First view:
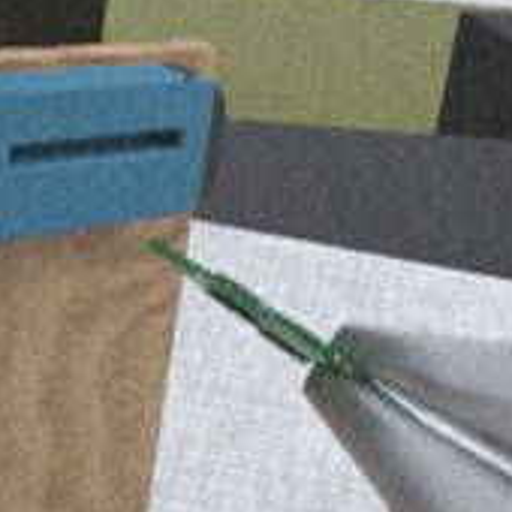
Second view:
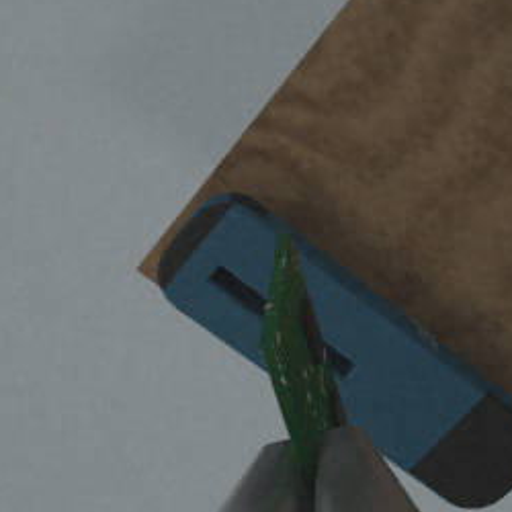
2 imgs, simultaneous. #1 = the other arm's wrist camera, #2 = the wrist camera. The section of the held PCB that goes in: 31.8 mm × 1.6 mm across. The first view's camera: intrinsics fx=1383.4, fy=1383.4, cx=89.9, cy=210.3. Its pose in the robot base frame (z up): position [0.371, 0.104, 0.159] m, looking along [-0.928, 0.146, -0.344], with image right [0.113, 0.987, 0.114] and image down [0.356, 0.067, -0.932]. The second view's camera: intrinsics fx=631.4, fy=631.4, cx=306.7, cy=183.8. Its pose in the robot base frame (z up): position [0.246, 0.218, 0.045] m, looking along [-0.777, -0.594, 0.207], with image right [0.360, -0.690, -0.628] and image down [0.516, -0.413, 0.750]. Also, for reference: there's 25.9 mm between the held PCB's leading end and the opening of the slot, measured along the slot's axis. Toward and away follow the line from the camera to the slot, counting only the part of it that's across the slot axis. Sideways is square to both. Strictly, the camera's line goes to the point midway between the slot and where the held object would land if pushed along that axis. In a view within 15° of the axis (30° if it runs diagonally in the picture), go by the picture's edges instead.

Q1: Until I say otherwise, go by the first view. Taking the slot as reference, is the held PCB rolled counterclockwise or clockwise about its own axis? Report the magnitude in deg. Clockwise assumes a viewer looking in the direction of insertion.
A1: Clockwise, 35°
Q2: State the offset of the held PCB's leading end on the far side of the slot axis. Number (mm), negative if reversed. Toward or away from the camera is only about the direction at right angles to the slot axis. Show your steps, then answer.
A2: The first view: leading end at (208, 286), slot at (100, 148)
The second view: leading end at (313, 327), slot at (284, 323)
Let g be the gap along the axis, d the offset away from the first view's camera, and s the offset downward in the first view
s ≈ 10.1 mm
In the first view it looks 24.1 mm out along the axis: 0.65 g + 0.76 d - 0.03 s = 24.1
In the second view it looks 0.1 mm out along the axis: 0.46 g - 0.79 d - 0.41 s = 0.1
Solving: g = 26.1 mm, d = 9.8 mm
=> 9.8
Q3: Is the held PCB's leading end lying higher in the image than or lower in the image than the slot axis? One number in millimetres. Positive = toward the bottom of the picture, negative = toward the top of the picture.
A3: 10.1
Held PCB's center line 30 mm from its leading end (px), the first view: (351, 373)
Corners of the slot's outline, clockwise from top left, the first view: (11, 147), (183, 130), (181, 150), (9, 169)
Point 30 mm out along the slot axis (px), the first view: (221, 214)
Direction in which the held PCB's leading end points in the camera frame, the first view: [-0.57, -0.34, 0.75]
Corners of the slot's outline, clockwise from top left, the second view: (220, 266), (356, 366), (345, 378), (209, 279)
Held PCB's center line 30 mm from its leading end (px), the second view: (313, 467)
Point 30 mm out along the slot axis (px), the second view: (274, 419)
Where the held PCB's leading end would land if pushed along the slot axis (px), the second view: (314, 261)
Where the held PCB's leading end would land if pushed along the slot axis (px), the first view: (108, 225)
